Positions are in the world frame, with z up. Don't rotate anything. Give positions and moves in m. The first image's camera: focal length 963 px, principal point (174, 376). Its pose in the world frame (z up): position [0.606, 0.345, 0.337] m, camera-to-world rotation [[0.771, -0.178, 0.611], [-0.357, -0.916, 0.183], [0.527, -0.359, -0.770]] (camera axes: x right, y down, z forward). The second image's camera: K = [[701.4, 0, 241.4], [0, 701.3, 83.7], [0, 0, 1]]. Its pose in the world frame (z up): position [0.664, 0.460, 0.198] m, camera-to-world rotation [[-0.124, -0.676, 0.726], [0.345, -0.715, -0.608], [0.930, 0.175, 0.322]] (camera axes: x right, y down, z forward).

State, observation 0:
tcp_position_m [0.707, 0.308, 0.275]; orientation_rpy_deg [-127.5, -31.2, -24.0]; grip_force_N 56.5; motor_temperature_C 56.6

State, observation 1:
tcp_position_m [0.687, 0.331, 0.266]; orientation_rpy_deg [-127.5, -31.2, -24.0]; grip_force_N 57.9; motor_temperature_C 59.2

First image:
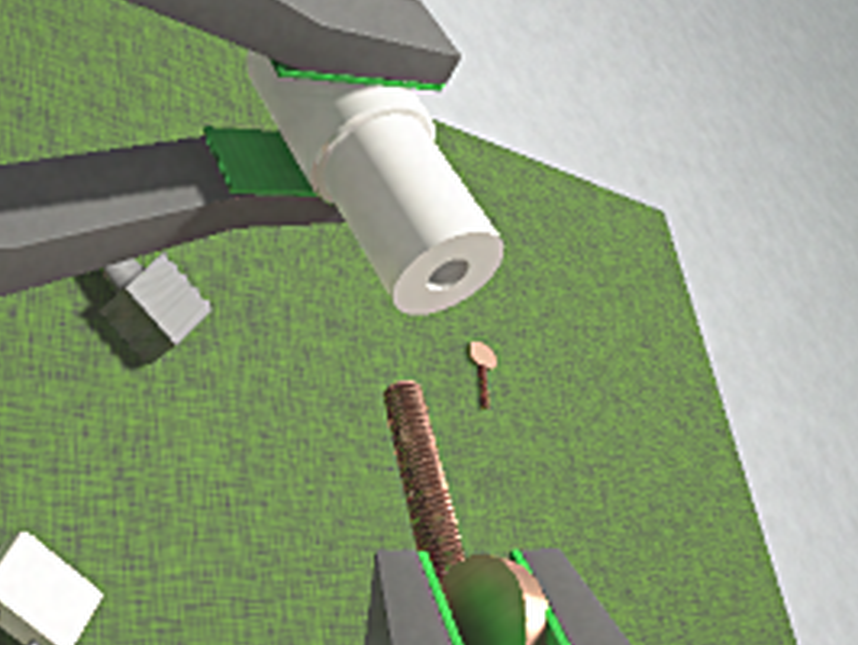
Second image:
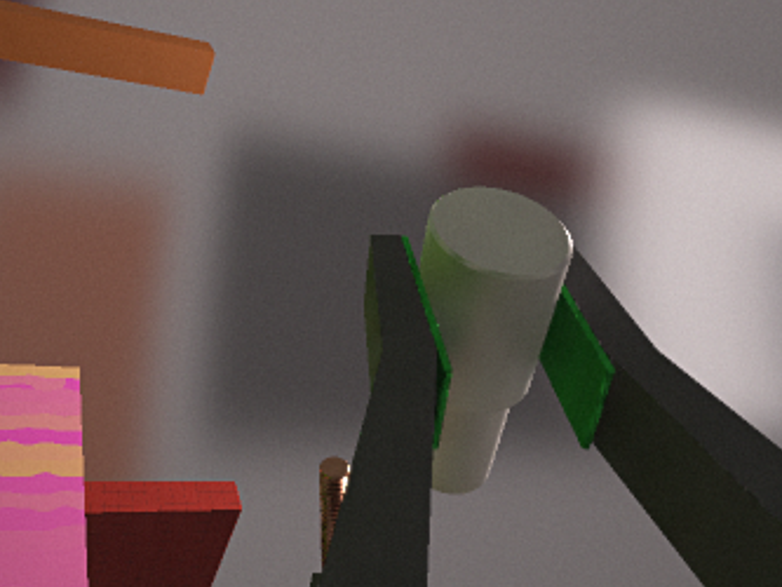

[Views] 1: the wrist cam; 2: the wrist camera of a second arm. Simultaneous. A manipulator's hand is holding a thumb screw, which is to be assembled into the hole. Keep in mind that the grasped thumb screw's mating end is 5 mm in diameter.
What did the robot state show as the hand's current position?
[0.687, 0.331, 0.266]

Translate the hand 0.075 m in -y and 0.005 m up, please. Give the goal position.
[0.687, 0.256, 0.271]

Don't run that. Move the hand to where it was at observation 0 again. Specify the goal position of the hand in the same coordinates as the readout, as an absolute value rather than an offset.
[0.707, 0.308, 0.275]
